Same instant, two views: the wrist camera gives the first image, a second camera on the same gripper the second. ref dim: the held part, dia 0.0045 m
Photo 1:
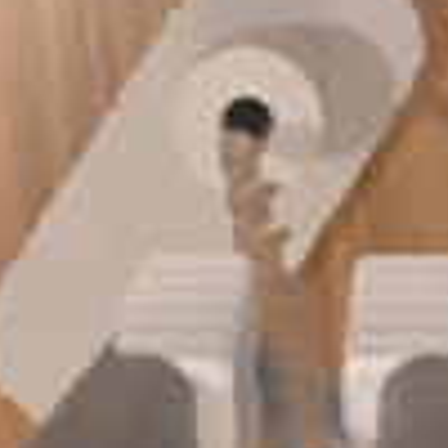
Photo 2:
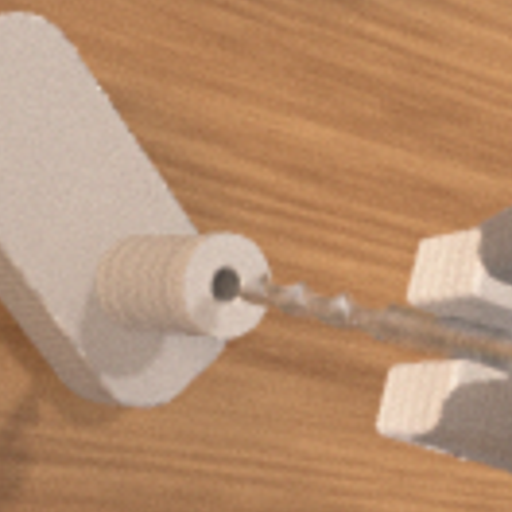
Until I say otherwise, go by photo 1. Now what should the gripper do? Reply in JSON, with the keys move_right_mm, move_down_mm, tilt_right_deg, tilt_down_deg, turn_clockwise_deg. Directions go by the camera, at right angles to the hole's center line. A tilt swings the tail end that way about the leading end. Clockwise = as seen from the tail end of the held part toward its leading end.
{"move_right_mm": -0.2, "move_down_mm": -1.0, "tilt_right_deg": -8, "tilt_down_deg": -8, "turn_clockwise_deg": 0}
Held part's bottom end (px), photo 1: x=243, y=144
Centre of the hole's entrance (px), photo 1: x=246, y=121
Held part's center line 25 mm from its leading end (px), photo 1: x=263, y=239
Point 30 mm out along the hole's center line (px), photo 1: x=216, y=180
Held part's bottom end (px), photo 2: x=252, y=286
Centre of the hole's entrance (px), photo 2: x=228, y=285
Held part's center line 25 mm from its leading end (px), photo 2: x=343, y=310
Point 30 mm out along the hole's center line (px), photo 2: x=371, y=290
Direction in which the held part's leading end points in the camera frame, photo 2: [-0.56, -0.08, 0.82]
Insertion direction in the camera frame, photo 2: [-0.69, 0.01, 0.72]
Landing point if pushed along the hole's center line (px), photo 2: x=221, y=285
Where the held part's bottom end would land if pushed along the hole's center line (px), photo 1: x=248, y=132
